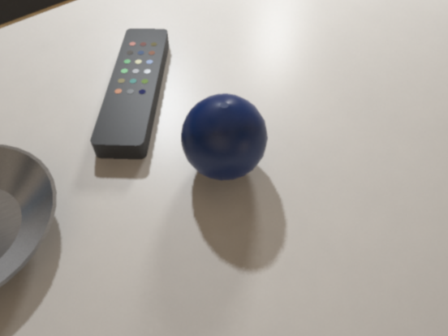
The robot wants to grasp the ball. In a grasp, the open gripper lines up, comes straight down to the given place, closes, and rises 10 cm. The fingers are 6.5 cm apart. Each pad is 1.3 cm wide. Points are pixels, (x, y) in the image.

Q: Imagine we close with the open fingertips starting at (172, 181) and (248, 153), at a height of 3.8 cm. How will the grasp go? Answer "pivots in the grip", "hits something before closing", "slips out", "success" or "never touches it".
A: hits something before closing
